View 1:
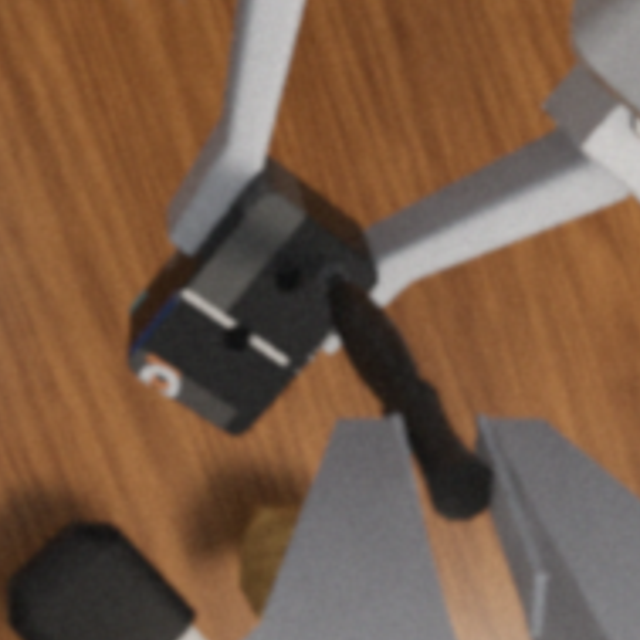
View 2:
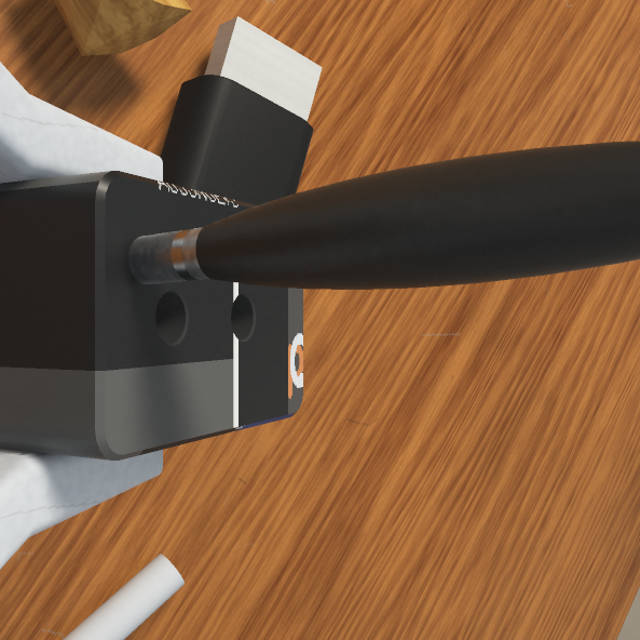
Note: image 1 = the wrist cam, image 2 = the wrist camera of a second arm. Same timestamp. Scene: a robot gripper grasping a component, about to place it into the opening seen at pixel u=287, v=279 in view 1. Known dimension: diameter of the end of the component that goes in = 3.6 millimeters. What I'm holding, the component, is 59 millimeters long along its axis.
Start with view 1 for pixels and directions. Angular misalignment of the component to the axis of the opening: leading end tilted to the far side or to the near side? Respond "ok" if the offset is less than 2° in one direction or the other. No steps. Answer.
ok

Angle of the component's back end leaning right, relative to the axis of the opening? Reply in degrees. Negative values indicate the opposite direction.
6

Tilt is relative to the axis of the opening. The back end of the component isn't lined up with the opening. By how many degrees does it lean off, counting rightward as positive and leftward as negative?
+6°
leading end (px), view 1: (330, 275)
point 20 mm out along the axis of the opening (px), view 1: (301, 345)
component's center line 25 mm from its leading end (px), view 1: (376, 350)
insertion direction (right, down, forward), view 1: [-0.08, -0.52, 0.85]
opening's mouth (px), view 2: (172, 317)
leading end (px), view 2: (144, 260)
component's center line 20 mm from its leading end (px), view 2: (390, 230)
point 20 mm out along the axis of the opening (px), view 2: (418, 318)
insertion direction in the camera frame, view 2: [-0.88, 0.00, 0.47]
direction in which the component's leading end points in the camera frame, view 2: [-0.83, 0.05, 0.56]
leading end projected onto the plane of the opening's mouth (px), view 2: (140, 260)
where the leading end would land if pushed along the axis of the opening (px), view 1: (330, 274)

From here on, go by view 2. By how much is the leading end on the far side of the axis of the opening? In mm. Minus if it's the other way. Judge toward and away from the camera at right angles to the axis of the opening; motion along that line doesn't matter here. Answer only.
-3.9
